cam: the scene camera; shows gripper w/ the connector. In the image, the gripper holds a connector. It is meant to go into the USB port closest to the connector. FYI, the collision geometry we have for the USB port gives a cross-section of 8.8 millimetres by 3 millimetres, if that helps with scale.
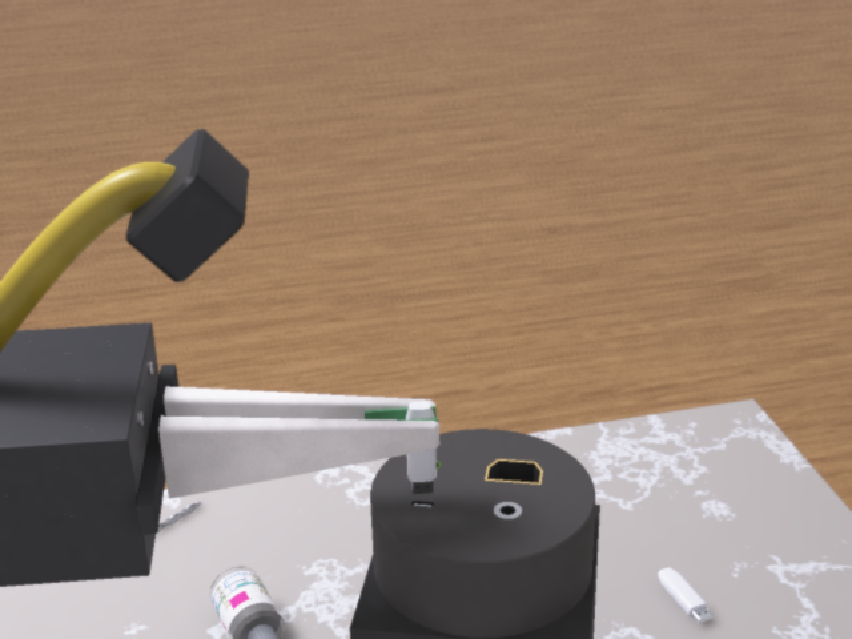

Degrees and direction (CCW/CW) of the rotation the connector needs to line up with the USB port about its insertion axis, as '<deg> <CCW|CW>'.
14 CW
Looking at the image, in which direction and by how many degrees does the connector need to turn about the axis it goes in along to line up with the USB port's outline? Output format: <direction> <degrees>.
clockwise 14
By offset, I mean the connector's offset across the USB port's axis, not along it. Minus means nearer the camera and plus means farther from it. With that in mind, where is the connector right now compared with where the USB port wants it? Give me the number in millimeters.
+1 mm
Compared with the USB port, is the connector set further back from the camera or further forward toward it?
Further back
